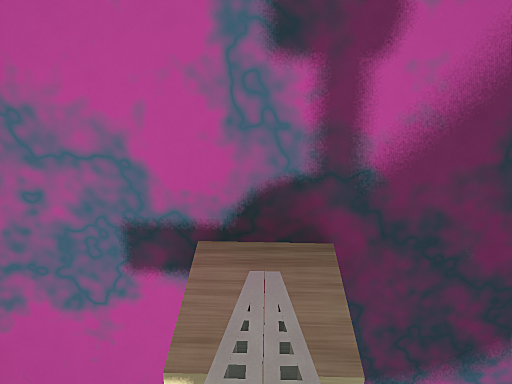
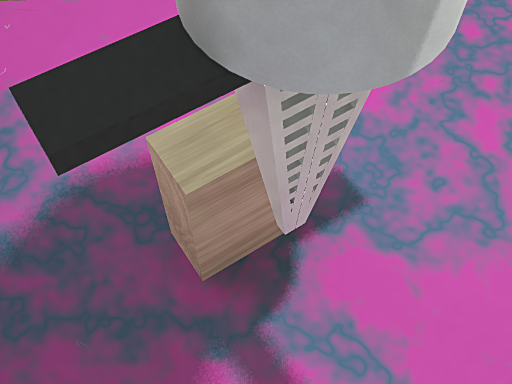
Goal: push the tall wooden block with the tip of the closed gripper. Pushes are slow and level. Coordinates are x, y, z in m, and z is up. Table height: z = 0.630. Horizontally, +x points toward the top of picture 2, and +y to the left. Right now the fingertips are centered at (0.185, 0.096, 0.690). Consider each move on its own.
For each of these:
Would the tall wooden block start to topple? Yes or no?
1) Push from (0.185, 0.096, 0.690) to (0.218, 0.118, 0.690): Yes
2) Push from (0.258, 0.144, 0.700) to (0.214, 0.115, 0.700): Yes
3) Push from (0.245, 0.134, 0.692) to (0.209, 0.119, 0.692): Yes
